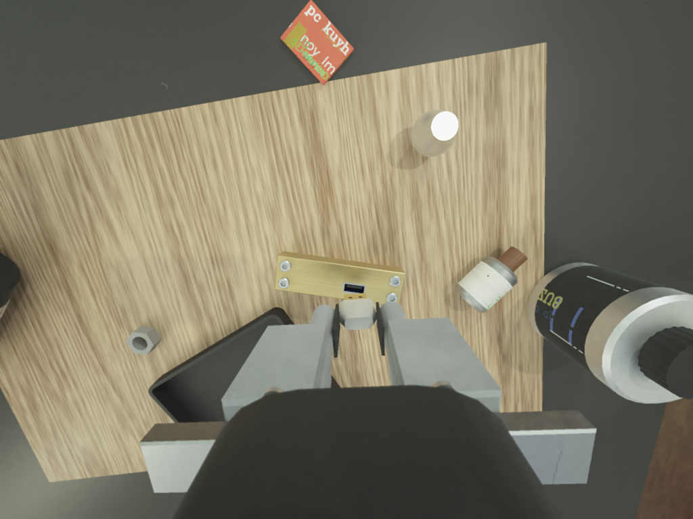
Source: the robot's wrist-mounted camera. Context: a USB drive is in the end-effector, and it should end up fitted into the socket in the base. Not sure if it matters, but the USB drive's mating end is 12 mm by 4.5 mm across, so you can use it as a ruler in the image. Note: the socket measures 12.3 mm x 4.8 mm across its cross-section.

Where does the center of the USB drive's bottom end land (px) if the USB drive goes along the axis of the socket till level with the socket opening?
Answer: [354, 286]
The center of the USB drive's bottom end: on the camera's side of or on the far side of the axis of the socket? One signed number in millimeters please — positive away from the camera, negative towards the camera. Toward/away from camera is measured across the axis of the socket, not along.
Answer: -1
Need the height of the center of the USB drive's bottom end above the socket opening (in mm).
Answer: 18
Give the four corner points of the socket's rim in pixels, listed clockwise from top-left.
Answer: [344, 283], [364, 286], [363, 293], [343, 290]
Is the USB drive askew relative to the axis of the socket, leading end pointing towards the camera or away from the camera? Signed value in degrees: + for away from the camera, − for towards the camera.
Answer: 0.2
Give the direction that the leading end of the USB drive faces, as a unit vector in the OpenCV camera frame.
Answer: [-0.03, -0.23, 0.97]
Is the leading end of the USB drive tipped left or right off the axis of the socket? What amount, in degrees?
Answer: 2.2 deg left
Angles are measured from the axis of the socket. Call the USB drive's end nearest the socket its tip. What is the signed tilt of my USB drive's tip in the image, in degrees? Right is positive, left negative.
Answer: -2.2°
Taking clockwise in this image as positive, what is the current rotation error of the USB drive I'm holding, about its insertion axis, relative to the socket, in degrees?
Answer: -11.7°
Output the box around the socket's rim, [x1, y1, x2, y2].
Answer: [343, 283, 364, 293]
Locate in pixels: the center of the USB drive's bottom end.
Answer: [355, 297]
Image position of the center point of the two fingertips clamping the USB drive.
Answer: [357, 315]
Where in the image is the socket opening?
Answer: [354, 288]
